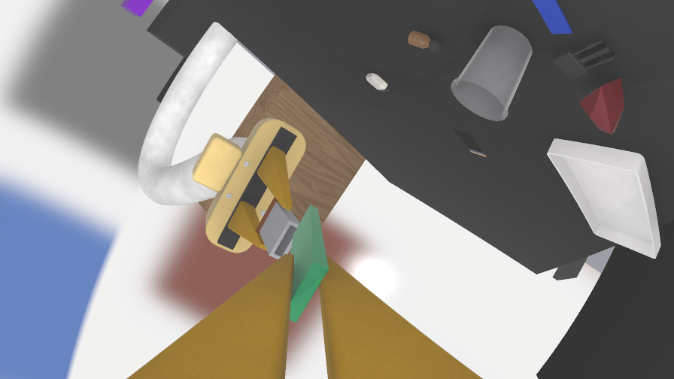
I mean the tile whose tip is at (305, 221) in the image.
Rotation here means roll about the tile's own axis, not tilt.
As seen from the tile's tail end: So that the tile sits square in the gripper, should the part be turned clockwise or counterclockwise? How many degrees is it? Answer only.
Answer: 27.7° counterclockwise

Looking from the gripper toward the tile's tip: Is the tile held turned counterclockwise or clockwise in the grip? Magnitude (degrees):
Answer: 27.7° clockwise
